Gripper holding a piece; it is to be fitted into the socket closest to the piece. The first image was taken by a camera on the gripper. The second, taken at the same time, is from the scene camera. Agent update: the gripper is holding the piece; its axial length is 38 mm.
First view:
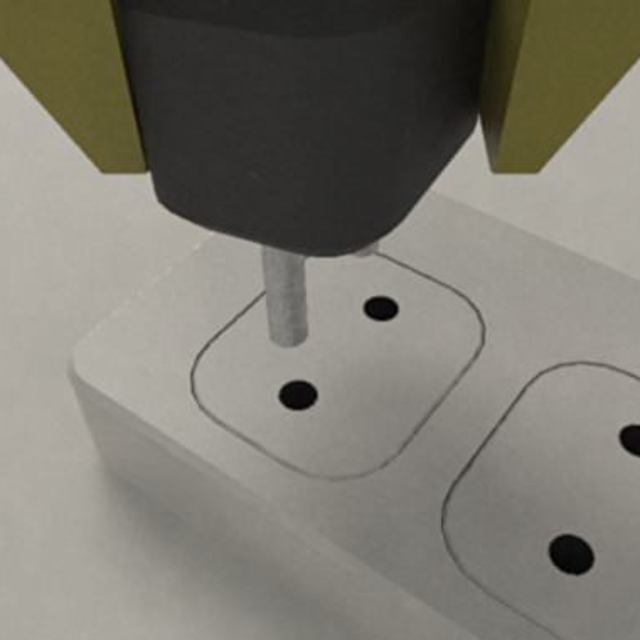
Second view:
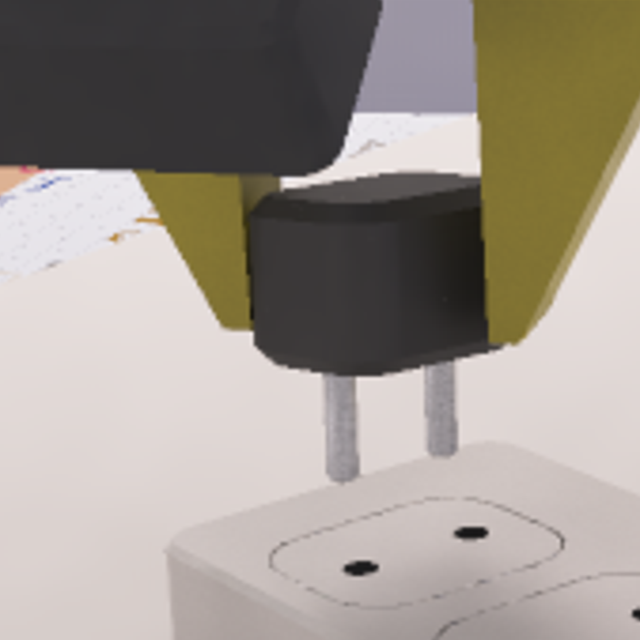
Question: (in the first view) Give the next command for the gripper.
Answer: Tilt the piece's top 8 deg closer to the camera, pivoting on its tip. Roll it 9 deg clockwise, as seen from its top. Move the piece 1.9 mm right and 2.4 mm farther from the camera. Then push it straight in.
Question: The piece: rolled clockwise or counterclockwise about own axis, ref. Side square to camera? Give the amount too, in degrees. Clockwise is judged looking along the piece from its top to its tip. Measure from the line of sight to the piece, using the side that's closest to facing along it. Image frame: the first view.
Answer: 28 deg clockwise
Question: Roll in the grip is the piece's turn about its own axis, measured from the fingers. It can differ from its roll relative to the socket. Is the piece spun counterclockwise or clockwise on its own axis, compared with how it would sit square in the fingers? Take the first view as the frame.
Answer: clockwise
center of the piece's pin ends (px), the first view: [327, 291]
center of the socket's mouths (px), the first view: [341, 350]
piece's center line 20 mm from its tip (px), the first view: [323, 131]
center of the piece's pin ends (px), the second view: [393, 467]
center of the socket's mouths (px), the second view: [416, 550]
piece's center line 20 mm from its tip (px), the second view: [388, 322]
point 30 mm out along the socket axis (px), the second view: [406, 345]
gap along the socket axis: 13.1 mm
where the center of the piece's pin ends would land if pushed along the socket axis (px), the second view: [397, 555]
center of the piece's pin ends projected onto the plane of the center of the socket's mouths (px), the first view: [326, 363]
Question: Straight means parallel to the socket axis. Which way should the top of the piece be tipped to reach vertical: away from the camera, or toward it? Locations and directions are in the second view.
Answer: toward
